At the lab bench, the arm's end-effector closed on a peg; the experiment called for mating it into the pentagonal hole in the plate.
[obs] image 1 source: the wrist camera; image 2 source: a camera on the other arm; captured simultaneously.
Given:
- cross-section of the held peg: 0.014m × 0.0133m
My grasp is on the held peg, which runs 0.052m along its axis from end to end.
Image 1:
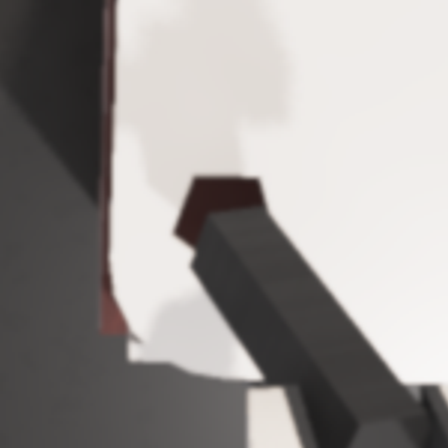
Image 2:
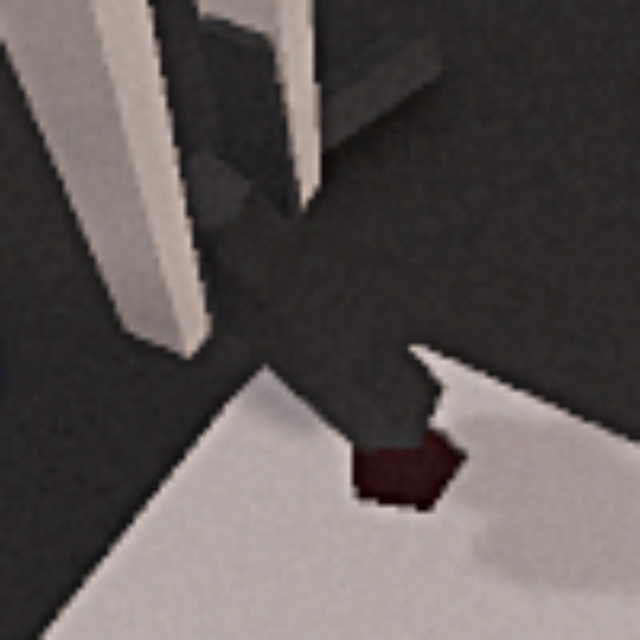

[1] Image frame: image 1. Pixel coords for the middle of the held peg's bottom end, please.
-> (234, 246)
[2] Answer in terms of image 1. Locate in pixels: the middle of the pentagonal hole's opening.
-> (224, 220)
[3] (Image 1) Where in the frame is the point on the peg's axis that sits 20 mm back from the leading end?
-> (286, 319)
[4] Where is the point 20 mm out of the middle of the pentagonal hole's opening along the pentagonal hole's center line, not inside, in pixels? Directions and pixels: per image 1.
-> (234, 259)
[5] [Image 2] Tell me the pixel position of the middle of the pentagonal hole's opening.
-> (404, 462)
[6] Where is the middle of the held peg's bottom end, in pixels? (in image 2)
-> (394, 405)
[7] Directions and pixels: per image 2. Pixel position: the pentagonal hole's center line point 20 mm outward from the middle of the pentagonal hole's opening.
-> (392, 372)
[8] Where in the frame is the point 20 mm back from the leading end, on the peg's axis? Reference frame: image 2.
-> (323, 336)
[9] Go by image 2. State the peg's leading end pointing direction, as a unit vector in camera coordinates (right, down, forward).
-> [0.39, 0.47, 0.79]
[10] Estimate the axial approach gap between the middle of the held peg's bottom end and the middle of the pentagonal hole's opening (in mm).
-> 13.3
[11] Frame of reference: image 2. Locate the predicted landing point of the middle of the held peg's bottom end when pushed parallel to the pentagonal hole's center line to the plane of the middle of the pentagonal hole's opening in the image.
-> (402, 464)
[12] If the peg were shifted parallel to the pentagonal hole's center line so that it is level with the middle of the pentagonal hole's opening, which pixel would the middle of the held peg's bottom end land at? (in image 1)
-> (227, 220)
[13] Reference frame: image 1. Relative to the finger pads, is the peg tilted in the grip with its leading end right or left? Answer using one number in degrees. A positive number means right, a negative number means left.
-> -17
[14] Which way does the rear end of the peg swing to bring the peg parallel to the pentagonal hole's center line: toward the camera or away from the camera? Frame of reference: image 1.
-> toward
